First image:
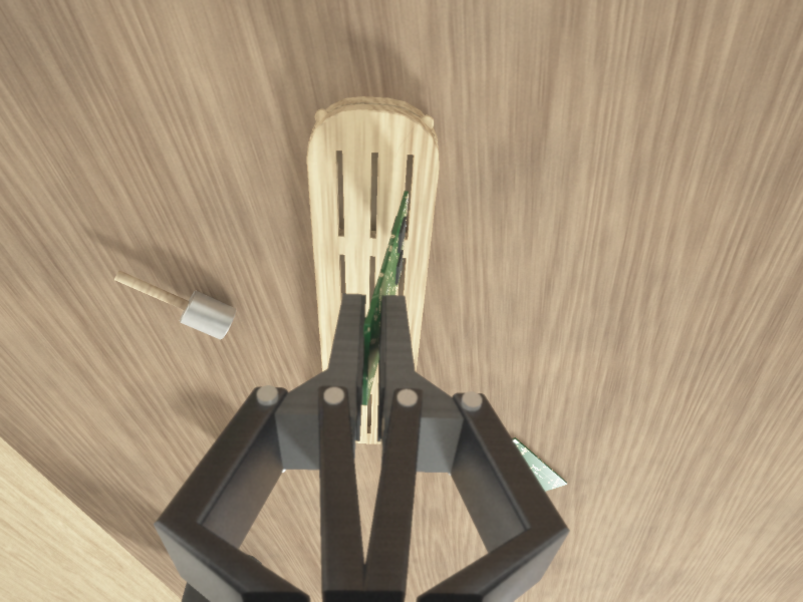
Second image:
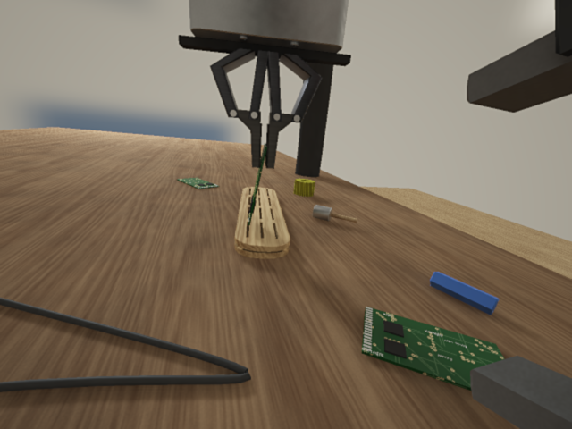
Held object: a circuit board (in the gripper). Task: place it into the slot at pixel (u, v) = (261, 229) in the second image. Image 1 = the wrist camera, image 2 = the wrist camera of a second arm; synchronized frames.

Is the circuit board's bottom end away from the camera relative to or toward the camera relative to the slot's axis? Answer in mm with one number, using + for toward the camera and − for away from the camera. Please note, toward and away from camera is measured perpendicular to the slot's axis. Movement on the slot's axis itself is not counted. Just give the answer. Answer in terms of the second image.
-9.6
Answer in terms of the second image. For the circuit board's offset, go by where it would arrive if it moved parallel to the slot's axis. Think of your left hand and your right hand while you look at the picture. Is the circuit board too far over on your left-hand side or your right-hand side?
It's too far over on the left-hand side.
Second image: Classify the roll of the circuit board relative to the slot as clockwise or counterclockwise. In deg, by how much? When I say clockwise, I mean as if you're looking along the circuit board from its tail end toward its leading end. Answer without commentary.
1 degree clockwise
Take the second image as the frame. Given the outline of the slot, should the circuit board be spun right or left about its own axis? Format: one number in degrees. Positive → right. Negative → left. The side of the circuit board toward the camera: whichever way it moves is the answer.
1
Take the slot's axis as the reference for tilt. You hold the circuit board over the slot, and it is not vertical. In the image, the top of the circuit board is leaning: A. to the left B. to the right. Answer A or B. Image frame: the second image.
B
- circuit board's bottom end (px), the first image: x=403, y=232
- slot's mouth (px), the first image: x=373, y=198
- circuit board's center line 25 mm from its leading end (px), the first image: x=391, y=275
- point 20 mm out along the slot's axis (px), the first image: x=370, y=230
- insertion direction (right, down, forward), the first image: [0.02, -0.68, 0.73]
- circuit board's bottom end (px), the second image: x=249, y=218
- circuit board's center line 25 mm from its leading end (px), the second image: x=255, y=192
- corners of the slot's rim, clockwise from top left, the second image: x=260, y=222, x=262, y=222, x=263, y=238, x=261, y=237
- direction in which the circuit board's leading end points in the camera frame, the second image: [-0.24, 0.92, 0.29]
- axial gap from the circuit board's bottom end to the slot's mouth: 6.1 mm
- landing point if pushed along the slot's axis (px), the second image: x=249, y=224
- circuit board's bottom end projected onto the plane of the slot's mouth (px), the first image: x=403, y=222
